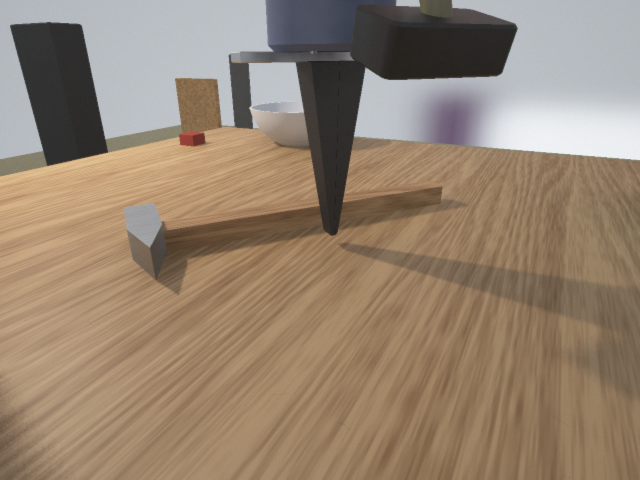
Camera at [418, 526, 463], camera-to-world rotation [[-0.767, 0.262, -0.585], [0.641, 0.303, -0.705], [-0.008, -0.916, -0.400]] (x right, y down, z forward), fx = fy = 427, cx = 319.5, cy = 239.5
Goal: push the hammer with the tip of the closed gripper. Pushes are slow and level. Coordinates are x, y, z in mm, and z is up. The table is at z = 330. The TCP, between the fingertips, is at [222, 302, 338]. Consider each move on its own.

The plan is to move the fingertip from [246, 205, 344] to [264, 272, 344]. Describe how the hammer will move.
It slides, and turns clockwise by about 30° (seen from above).

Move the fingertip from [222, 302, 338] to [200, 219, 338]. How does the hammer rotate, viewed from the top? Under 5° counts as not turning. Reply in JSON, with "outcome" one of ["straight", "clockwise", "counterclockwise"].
{"outcome": "counterclockwise"}

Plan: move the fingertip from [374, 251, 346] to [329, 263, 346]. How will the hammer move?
It slides, and turns counterclockwise by about 20° (seen from above).
